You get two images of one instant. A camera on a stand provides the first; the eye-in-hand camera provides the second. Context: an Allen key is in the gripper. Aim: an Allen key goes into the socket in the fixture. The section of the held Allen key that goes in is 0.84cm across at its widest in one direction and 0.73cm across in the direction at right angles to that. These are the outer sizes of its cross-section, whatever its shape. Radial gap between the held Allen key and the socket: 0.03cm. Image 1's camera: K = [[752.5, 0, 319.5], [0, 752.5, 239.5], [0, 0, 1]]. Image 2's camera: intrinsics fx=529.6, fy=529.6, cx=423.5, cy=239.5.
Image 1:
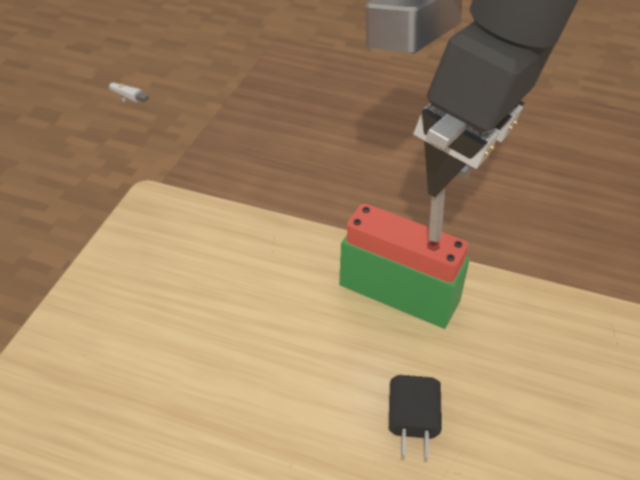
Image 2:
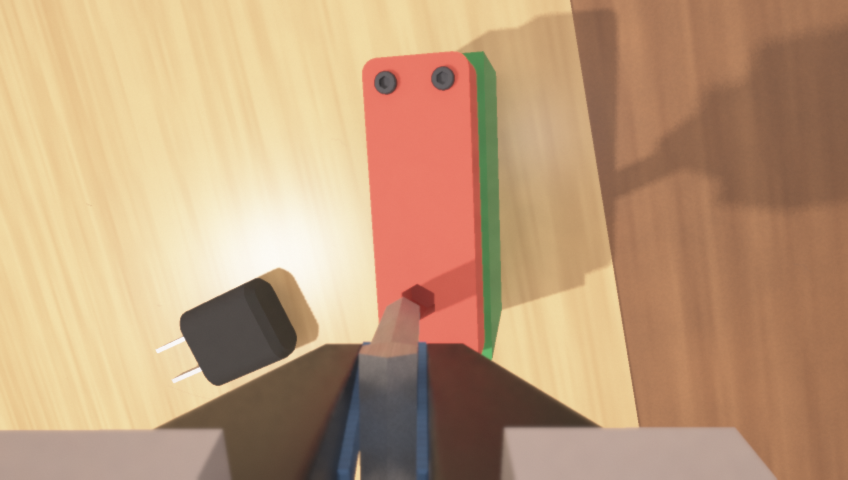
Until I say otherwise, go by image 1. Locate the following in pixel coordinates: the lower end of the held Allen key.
x=434, y=238
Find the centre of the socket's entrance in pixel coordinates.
x=433, y=246
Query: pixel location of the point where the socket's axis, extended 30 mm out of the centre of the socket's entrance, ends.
x=439, y=210
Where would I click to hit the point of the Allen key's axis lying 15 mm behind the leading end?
x=436, y=217
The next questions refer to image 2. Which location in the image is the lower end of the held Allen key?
x=403, y=315
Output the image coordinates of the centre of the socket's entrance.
x=418, y=302
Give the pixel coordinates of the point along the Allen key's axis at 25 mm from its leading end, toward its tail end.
x=397, y=340
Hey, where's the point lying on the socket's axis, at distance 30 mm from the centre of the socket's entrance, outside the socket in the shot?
x=382, y=352
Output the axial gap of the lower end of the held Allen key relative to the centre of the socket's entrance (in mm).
8
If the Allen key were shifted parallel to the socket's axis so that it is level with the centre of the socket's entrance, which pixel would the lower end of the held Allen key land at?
x=411, y=304
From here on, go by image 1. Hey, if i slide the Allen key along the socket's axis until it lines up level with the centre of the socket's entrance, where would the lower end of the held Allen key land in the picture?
x=433, y=248
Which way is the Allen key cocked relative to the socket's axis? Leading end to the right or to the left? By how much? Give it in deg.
5° right
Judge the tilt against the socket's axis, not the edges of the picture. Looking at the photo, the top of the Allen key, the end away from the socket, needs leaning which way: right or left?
right
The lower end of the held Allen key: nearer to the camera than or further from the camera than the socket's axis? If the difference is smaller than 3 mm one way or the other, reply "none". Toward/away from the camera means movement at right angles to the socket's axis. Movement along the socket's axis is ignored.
none
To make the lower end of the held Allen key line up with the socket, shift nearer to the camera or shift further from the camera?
Further
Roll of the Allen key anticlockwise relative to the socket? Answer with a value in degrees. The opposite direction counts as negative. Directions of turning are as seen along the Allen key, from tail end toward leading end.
-2
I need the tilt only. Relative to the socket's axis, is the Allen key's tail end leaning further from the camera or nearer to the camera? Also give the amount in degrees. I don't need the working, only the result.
14° further
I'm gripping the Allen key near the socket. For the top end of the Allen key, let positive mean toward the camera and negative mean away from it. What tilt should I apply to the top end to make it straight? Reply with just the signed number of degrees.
14
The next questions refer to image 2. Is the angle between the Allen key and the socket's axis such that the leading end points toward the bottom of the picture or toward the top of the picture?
Down
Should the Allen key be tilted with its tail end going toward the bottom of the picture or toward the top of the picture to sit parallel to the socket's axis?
Down
